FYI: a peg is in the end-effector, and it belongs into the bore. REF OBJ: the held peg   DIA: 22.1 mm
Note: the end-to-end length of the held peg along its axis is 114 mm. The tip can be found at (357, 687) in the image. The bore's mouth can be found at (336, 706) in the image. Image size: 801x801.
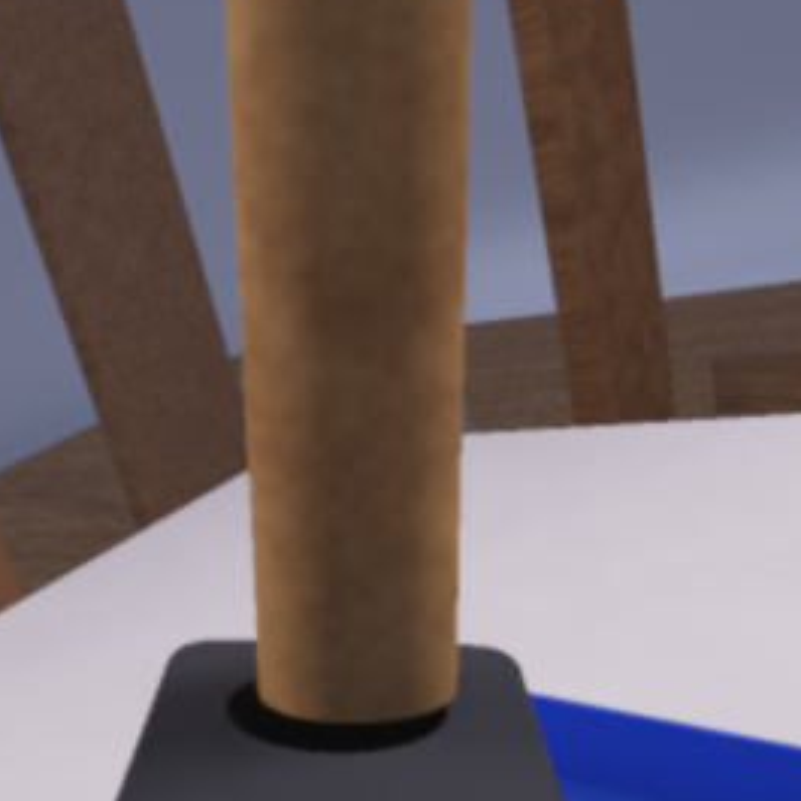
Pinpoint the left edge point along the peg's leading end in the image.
(259, 689)

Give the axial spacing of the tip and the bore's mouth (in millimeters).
0.8 mm

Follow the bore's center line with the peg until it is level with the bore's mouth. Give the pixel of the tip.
(357, 694)

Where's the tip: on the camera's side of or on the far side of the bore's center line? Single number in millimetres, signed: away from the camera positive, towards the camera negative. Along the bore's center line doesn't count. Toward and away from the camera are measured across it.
3.4

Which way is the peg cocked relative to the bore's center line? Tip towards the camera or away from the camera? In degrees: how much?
towards, 3.1 deg

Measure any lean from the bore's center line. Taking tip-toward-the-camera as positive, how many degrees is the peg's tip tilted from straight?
3.1 degrees

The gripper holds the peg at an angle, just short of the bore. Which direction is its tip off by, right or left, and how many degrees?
Right, 2.3 degrees

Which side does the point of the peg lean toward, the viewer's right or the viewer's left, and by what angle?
The viewer's right, 2.3°

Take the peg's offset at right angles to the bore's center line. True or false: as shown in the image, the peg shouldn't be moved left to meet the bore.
False
